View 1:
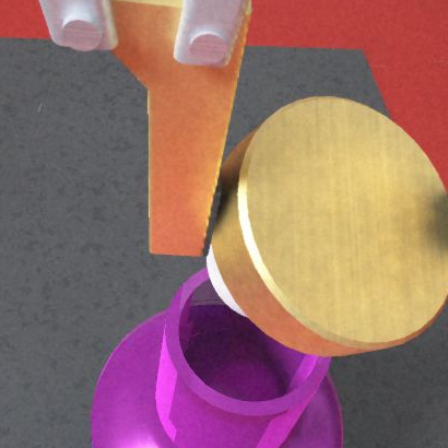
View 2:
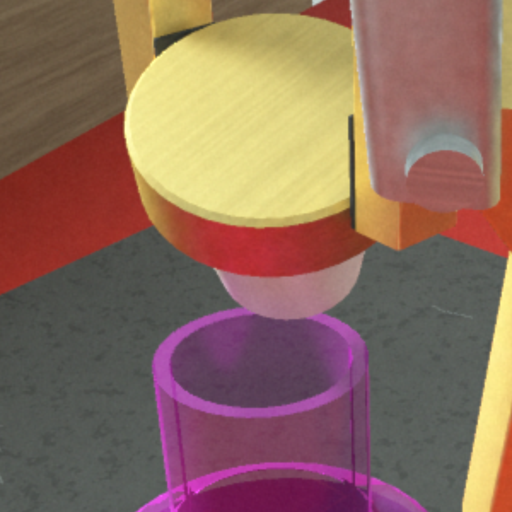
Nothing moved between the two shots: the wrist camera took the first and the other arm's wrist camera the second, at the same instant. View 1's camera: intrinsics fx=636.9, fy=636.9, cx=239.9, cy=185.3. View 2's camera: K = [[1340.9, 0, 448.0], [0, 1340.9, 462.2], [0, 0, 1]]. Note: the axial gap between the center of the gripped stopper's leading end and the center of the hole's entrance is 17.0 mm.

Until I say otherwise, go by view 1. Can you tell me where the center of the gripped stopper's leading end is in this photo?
(259, 262)
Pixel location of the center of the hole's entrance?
(249, 331)
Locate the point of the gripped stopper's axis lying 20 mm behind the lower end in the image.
(303, 240)
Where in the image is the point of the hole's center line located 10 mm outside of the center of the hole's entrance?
(257, 311)
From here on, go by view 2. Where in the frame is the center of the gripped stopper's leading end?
(290, 262)
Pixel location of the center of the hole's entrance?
(261, 358)
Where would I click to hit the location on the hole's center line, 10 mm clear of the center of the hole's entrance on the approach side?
(258, 312)
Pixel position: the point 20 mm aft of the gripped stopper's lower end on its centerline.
(280, 190)
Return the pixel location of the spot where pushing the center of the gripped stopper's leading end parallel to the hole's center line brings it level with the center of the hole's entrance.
(294, 341)
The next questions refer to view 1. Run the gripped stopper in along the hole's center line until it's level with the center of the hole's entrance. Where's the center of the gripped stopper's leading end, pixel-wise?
(246, 299)
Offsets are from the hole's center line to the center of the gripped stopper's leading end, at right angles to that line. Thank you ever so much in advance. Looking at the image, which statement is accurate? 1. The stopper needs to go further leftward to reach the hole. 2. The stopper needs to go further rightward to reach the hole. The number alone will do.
2
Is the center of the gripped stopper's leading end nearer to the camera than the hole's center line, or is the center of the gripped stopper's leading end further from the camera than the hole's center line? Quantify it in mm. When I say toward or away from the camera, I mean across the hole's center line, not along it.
Further, 8 mm
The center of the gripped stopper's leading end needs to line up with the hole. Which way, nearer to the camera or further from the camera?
Nearer
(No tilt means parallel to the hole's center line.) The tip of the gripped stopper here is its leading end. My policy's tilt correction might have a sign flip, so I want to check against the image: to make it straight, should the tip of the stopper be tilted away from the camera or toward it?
The tip should be tilted toward the camera.
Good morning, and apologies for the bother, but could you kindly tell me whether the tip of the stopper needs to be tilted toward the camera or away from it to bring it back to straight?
Toward
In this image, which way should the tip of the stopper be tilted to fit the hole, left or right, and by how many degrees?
Right, 22 degrees
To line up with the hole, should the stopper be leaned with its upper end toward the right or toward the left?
Its upper end should be leaned toward the left.
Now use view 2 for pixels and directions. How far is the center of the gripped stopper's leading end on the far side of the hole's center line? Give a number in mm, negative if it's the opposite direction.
6
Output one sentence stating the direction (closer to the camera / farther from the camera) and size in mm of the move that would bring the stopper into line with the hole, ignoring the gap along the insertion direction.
Move it 6 mm closer to the camera.
